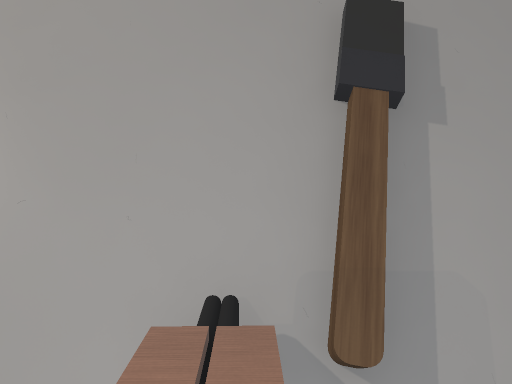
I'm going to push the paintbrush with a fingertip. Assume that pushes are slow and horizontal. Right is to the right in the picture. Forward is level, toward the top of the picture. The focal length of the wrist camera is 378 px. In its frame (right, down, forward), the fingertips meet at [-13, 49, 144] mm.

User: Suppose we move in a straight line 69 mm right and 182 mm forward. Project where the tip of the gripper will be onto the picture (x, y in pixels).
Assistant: [348, 4]

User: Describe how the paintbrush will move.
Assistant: It slides along with almost no turn.
